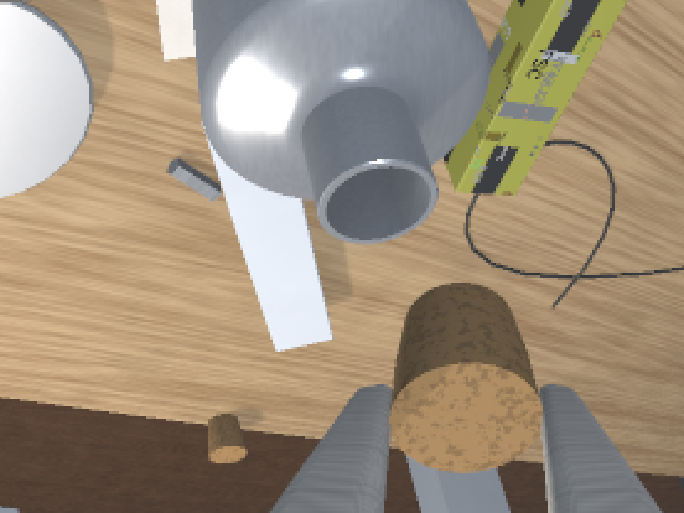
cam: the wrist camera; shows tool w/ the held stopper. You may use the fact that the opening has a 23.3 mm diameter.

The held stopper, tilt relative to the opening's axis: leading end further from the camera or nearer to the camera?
further

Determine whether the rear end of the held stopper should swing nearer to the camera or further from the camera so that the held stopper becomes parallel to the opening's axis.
further

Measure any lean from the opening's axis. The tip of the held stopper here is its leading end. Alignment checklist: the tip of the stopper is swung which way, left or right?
right

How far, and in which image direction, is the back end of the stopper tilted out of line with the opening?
9° to the left

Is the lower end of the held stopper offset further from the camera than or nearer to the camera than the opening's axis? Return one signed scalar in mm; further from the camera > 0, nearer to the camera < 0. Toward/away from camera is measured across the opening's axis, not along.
-14.1

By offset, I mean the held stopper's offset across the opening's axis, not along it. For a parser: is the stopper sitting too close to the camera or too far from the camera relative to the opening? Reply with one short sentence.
It is too close to the camera.

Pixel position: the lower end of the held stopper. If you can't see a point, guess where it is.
[459, 327]

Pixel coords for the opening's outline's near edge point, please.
[367, 170]

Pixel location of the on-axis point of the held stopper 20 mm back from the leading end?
[465, 406]

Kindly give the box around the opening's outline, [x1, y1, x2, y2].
[326, 166, 430, 239]

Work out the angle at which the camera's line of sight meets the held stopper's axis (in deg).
38°

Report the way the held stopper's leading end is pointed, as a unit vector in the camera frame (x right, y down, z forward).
[-0.05, -0.66, 0.75]

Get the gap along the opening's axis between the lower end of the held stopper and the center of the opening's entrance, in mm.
44.6 mm

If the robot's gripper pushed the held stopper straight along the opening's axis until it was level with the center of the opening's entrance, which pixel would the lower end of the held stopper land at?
[402, 150]
